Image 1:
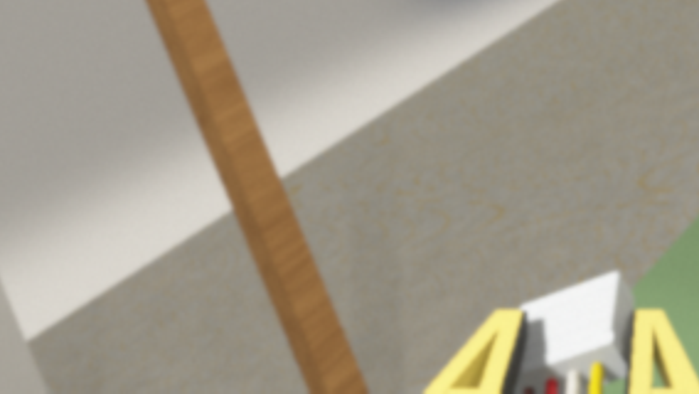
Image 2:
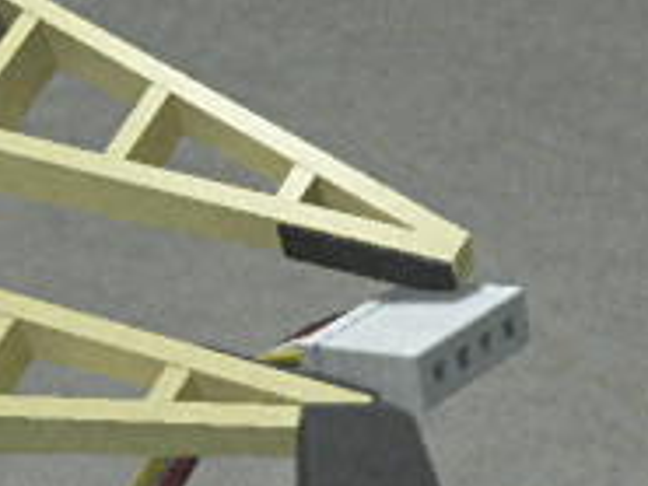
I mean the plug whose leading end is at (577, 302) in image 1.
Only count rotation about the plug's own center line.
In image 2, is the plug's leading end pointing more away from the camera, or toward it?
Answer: toward
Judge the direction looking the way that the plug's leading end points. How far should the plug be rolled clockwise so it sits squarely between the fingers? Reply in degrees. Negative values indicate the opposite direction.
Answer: 26
